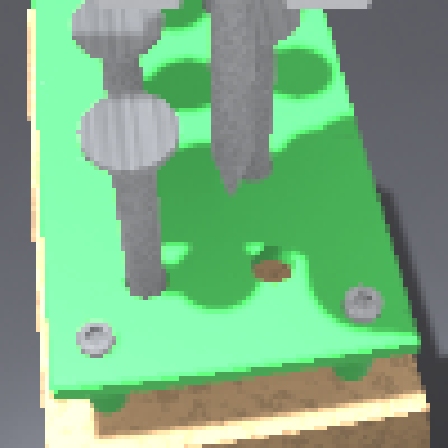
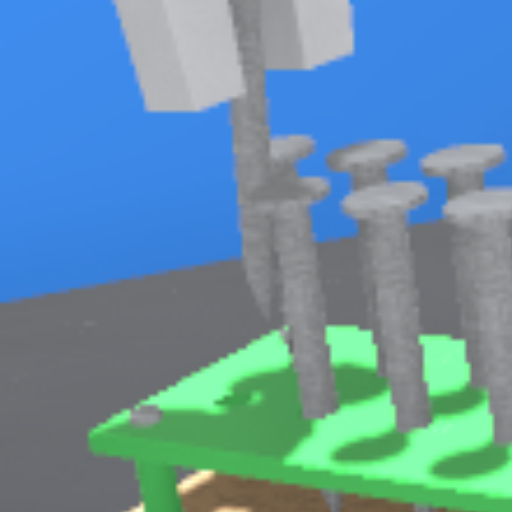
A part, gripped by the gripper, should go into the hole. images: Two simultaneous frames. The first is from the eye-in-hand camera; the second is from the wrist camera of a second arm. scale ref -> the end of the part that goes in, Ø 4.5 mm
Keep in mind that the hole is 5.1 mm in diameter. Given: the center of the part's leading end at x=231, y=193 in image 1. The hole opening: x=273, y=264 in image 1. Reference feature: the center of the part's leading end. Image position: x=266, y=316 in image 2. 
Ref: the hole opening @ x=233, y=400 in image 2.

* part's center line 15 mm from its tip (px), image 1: x=231, y=91
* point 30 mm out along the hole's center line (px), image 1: x=282, y=92
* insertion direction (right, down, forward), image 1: [0.00, 0.70, 0.72]
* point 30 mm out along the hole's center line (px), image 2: x=193, y=160
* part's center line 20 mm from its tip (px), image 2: x=252, y=157
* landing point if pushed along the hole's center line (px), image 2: x=278, y=391
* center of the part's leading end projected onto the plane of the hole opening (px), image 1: x=231, y=242
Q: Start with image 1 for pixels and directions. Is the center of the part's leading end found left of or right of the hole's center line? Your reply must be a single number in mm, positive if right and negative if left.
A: -4.9
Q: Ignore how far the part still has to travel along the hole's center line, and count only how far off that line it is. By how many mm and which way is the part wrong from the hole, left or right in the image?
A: 4.9 mm left
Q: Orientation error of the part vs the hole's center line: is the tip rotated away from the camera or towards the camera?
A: towards
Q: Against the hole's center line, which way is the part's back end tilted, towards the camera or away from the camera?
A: away
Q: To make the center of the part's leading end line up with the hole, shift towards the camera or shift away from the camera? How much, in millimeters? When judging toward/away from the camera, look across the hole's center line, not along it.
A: 3.0 mm towards
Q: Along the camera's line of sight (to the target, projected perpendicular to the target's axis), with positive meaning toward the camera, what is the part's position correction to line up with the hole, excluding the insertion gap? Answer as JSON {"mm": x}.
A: {"mm": 3.0}
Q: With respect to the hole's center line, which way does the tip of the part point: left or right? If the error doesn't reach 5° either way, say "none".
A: none
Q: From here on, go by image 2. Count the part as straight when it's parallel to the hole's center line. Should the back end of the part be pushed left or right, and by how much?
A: Left, 4°
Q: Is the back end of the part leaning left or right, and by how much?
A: Right, 4°
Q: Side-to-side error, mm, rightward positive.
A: 5.8 mm
